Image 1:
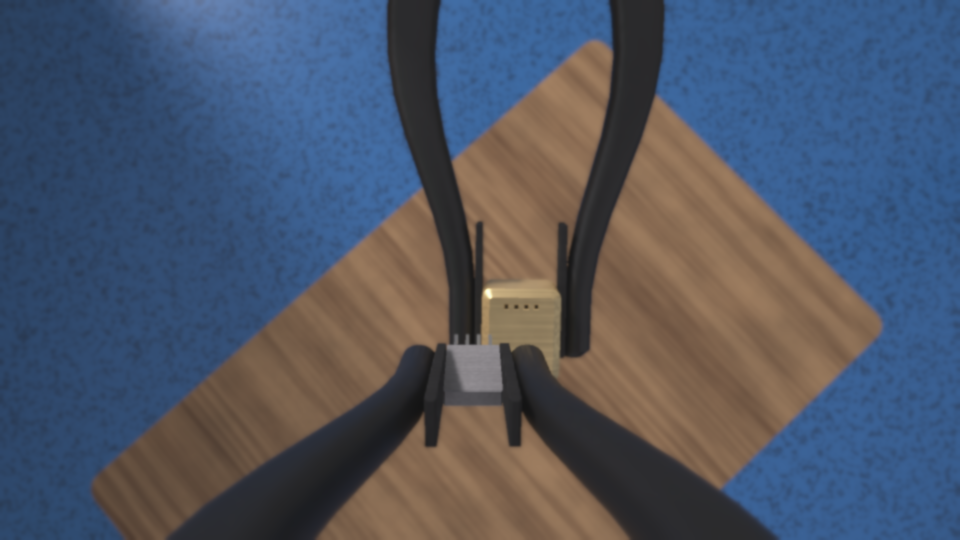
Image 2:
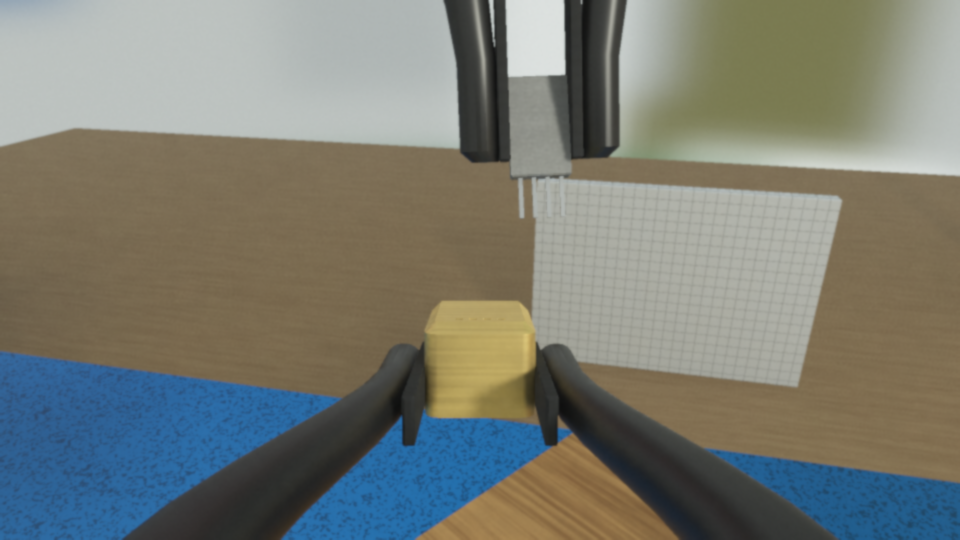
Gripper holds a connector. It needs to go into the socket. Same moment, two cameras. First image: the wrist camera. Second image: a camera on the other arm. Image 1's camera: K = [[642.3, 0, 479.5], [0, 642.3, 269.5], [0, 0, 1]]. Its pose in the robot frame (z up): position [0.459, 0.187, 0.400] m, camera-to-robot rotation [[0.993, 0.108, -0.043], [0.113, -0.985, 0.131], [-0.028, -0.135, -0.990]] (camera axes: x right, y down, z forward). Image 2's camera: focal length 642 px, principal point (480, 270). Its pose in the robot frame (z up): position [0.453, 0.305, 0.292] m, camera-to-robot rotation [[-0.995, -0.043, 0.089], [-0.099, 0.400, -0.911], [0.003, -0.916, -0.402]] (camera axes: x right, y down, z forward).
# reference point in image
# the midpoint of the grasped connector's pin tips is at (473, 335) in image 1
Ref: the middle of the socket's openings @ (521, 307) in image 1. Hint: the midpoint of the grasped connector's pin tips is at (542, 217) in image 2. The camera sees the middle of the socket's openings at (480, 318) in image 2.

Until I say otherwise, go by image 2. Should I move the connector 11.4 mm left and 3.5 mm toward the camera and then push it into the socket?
Not yet. Swing the connector's rear end 3° right and 12° toward the camera, pivoting on its leading end. Then make that move, and push it straight in.
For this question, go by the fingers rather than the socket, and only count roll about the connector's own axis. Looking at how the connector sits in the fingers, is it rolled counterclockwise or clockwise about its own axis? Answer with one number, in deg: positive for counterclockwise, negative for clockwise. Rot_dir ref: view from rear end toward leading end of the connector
0
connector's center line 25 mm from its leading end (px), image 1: (473, 394)
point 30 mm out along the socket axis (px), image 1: (526, 336)
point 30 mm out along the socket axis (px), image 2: (480, 154)
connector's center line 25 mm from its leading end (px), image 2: (536, 86)
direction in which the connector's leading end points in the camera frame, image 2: [0.04, 1.00, -0.08]
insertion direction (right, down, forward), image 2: [0.00, 0.99, 0.13]
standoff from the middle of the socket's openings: 18.5 mm
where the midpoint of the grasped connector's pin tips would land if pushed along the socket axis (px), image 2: (541, 315)
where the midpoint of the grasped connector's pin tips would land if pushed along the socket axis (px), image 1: (475, 317)
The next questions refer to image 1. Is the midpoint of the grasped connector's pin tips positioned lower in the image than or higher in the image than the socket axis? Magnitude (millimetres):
lower, 2.9 mm
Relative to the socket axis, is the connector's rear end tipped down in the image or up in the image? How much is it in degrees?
down, 12°
